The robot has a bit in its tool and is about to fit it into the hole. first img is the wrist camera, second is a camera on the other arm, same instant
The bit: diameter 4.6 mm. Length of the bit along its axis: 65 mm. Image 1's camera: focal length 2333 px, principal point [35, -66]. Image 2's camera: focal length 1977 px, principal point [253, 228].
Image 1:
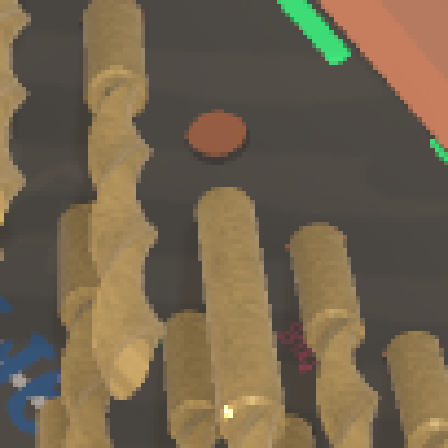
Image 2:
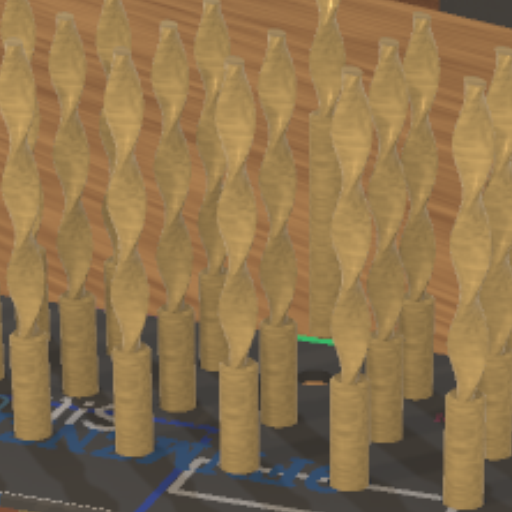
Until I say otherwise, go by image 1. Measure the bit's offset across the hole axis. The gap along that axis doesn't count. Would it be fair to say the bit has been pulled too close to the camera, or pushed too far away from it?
pushed

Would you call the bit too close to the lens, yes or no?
No
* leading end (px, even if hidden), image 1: [224, 209]
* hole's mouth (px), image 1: [217, 138]
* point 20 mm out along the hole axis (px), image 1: [234, 267]
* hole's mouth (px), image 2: [314, 377]
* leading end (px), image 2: [326, 333]
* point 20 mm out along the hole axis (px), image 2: [314, 232]
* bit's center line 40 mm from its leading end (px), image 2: [327, 27]
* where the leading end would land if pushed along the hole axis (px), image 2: [326, 384]
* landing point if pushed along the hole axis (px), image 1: [219, 166]

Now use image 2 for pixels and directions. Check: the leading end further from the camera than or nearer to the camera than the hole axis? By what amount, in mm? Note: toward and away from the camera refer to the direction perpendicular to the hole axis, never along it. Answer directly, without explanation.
nearer, 2.1 mm

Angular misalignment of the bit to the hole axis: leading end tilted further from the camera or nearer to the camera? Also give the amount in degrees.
0 degrees

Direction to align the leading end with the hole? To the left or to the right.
left
